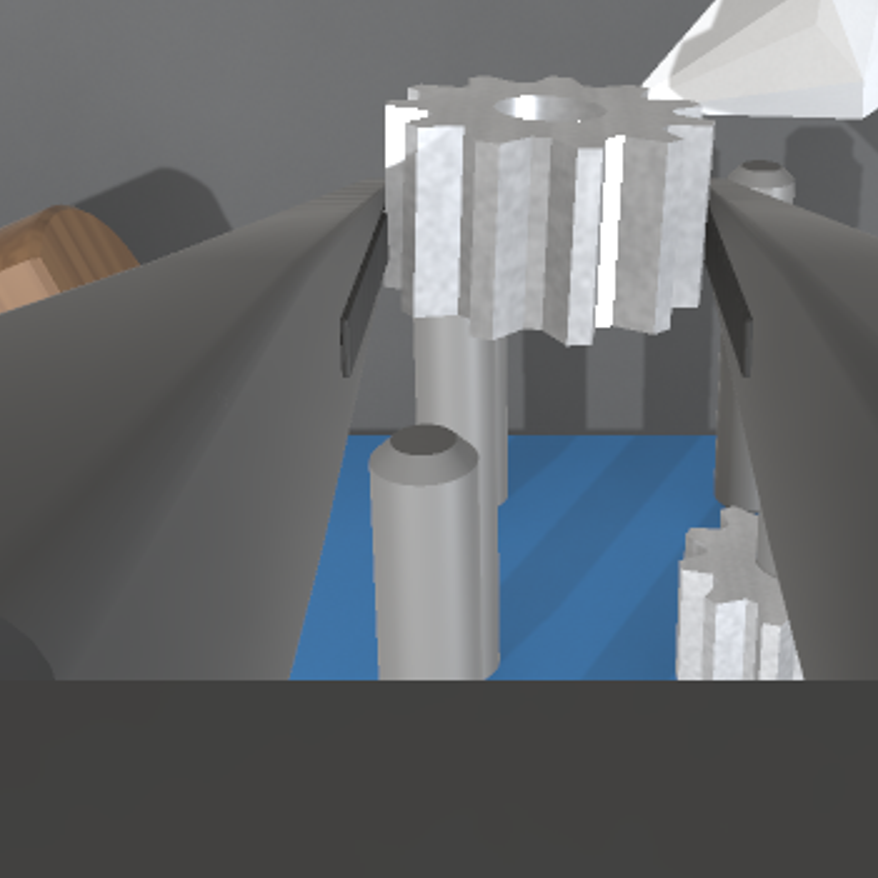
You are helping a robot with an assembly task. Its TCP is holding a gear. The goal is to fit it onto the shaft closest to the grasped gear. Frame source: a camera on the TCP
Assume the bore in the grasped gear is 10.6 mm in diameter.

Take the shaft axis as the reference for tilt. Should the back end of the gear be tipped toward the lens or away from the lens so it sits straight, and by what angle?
Toward the lens, 1.7°
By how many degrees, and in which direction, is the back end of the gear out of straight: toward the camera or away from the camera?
1.7°, away from the camera
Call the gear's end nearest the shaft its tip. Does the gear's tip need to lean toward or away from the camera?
It needs to lean away from the camera.
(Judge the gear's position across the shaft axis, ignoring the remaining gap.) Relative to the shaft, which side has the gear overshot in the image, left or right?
Right
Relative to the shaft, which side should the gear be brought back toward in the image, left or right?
Left
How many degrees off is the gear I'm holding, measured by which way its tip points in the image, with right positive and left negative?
-2.8°
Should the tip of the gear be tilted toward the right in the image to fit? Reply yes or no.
yes
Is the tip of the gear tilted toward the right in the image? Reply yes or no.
no
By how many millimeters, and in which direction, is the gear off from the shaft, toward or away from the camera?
9.4 mm away from the camera
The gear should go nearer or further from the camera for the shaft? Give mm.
Nearer, 9.4 mm.
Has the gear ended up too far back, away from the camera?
Yes
